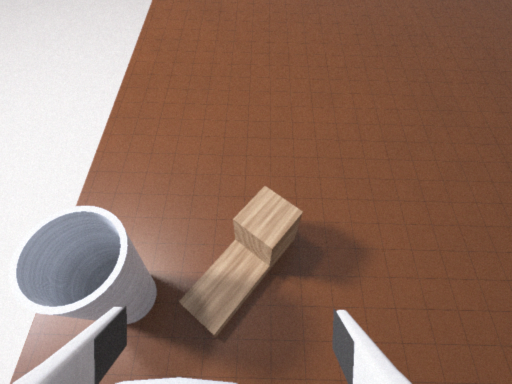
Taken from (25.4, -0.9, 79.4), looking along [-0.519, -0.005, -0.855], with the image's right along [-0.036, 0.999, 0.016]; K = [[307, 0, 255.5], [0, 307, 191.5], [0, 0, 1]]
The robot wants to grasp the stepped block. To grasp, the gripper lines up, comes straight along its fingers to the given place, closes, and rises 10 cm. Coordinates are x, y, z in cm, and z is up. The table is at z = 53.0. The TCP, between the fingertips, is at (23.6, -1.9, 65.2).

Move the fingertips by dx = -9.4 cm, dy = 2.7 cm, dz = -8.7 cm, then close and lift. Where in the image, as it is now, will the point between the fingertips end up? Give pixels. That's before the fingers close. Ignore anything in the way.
(277, 219)

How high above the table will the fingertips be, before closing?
3.5 cm

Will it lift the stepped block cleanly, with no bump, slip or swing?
Yes.
